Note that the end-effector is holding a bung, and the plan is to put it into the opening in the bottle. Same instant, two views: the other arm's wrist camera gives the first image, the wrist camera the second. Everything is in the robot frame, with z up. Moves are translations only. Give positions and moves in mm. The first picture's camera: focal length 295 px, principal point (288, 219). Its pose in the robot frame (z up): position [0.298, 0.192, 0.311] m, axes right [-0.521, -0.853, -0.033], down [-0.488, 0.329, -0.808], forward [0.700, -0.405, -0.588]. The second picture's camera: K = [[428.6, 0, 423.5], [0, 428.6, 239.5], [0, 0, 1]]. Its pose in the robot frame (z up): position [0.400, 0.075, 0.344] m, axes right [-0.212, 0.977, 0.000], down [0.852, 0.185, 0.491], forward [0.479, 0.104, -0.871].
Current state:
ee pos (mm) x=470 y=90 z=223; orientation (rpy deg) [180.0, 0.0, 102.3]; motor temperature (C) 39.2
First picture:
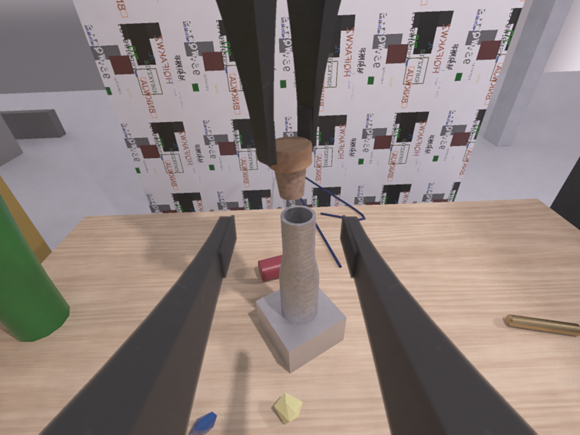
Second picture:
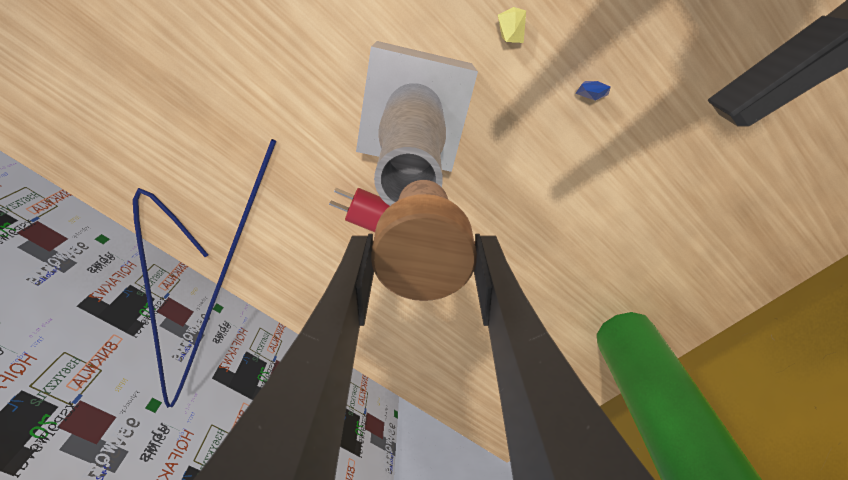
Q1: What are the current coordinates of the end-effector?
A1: x=470 y=90 z=223

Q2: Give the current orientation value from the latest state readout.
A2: [180.0, 0.0, 102.3]

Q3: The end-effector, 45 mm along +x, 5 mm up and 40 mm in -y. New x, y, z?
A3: x=515 y=50 z=228
